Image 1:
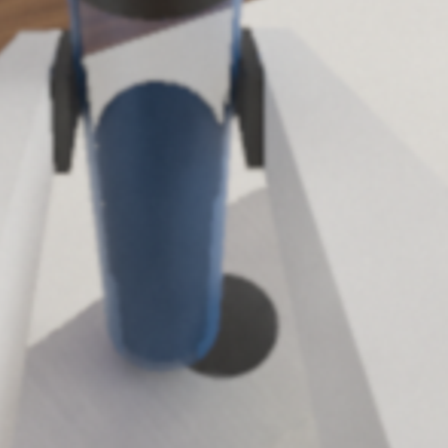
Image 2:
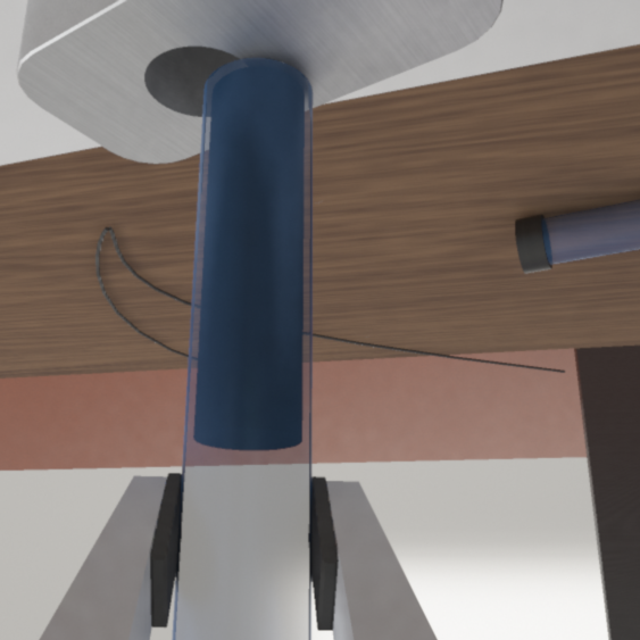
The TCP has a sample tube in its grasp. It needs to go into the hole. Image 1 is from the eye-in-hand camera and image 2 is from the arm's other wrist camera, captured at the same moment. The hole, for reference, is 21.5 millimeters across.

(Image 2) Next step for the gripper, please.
Move the sample tube 11.1 mm to the left. Then slide it straight in.
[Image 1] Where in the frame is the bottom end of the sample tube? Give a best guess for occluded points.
(162, 321)
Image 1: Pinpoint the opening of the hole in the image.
(221, 324)
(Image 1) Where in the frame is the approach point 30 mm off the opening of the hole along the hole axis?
(227, 256)
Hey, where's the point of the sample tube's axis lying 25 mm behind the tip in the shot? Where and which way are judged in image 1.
(160, 264)
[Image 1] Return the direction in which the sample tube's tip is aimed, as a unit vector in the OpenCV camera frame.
[-0.03, 0.60, 0.80]
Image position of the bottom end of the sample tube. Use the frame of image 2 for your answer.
(258, 89)
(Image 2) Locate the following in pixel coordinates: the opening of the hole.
(200, 84)
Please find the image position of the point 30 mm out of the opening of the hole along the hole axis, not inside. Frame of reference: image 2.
(192, 224)
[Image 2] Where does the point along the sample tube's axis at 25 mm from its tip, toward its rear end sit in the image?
(255, 204)
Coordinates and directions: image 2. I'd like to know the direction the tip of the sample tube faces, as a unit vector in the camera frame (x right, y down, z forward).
[0.02, -0.94, 0.34]
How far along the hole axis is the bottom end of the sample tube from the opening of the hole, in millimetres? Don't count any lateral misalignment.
0.1 mm
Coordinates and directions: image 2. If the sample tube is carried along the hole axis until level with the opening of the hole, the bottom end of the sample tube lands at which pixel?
(258, 89)
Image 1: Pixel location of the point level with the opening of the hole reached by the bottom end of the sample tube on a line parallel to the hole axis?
(162, 321)
